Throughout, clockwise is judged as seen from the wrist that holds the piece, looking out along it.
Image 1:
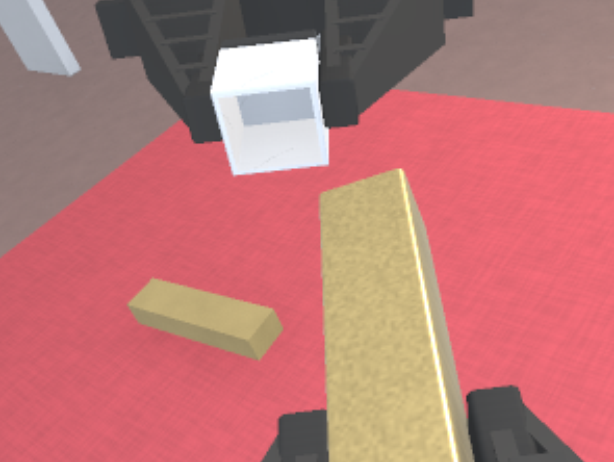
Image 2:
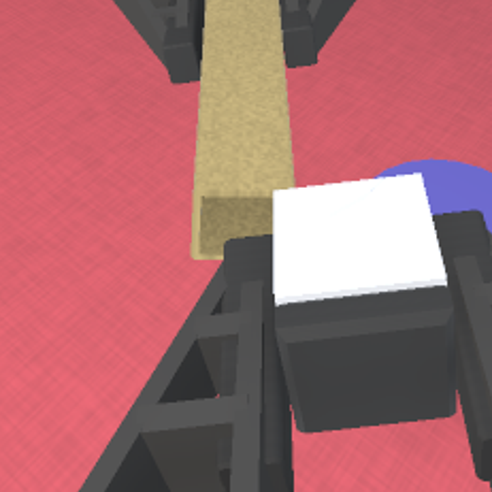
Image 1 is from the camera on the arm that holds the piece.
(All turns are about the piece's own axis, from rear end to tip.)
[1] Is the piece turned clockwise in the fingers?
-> No
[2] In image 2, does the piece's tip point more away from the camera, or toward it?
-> Toward
